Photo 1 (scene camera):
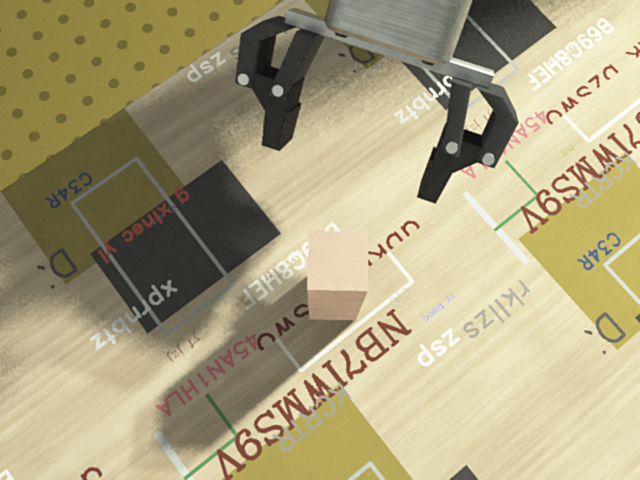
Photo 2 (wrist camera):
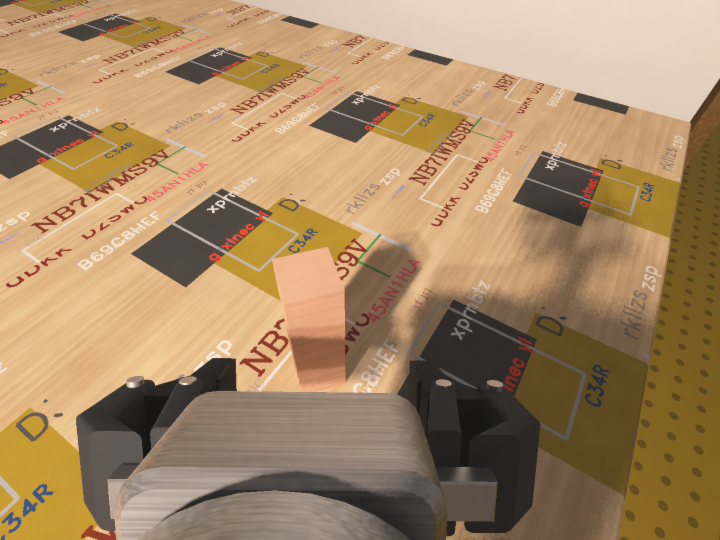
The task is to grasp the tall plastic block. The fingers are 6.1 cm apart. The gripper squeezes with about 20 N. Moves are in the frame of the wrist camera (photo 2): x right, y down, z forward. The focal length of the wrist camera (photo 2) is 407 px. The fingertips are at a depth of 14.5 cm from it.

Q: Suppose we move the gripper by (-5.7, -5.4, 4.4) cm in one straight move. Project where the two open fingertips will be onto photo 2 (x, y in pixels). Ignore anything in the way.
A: (143, 244) and (275, 246)

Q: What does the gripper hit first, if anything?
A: The tall plastic block
